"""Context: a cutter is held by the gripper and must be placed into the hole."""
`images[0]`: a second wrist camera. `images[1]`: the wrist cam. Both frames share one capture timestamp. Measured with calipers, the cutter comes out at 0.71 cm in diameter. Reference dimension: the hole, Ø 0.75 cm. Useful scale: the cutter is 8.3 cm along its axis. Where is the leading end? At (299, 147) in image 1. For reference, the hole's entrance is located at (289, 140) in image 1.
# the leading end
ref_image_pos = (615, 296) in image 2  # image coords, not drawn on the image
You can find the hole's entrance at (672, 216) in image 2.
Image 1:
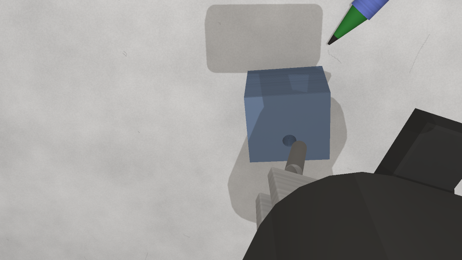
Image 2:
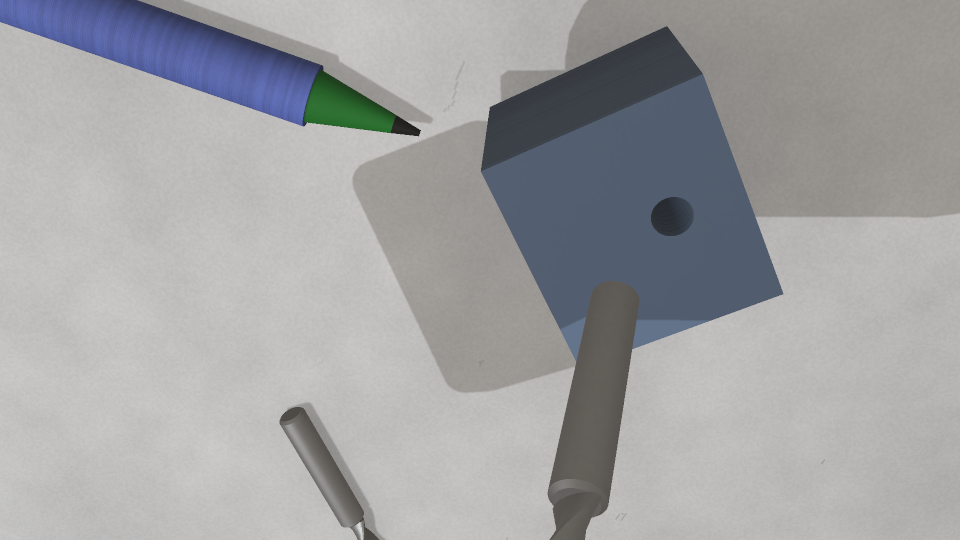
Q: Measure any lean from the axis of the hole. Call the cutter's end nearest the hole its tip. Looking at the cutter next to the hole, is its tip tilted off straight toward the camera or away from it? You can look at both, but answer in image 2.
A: Its tip is tilted off toward the camera.
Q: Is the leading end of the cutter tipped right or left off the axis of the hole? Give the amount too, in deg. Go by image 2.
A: 14° right
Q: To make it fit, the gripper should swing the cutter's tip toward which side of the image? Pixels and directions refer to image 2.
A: Left
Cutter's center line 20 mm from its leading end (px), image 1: (296, 160)
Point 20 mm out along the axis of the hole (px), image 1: (291, 160)
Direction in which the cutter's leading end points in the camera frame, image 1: [0.23, -0.23, 0.95]
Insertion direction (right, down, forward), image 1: [0.09, -0.48, 0.87]
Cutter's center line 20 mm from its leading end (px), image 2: (597, 394)
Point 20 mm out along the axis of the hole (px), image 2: (691, 267)
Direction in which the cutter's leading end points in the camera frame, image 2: [0.24, -0.62, 0.74]
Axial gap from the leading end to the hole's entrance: 27.2 mm
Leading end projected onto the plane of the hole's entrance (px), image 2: (601, 223)
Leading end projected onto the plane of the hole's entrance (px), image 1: (296, 121)
